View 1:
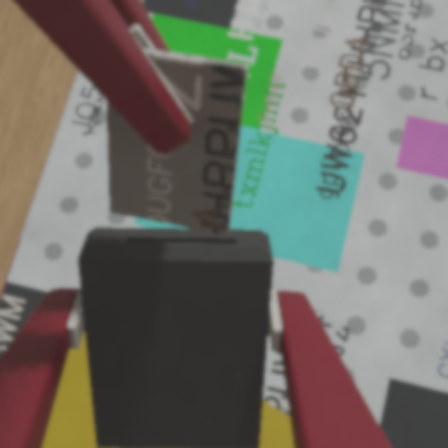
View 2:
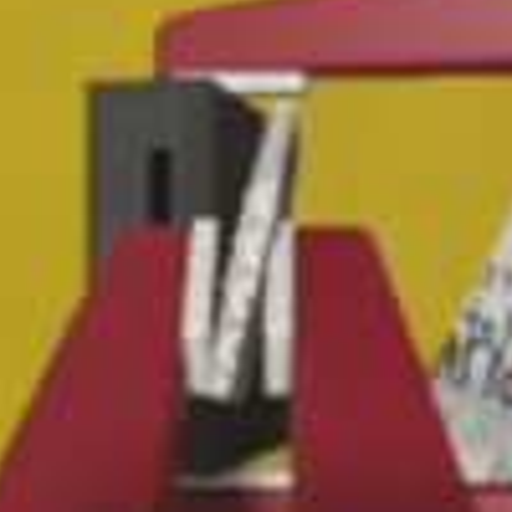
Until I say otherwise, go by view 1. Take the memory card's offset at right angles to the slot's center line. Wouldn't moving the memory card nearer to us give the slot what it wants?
No

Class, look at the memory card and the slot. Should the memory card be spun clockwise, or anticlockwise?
anticlockwise

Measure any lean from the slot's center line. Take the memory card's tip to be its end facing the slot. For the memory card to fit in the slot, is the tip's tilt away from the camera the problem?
Yes

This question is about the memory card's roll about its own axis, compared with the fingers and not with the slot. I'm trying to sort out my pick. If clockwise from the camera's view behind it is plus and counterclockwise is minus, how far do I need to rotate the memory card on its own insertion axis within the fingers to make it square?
-13°

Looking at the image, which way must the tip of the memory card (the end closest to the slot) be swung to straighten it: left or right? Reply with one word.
right

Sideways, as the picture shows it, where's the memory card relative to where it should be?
Too far left

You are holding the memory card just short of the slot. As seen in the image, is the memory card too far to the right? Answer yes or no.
No

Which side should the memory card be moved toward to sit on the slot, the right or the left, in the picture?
right
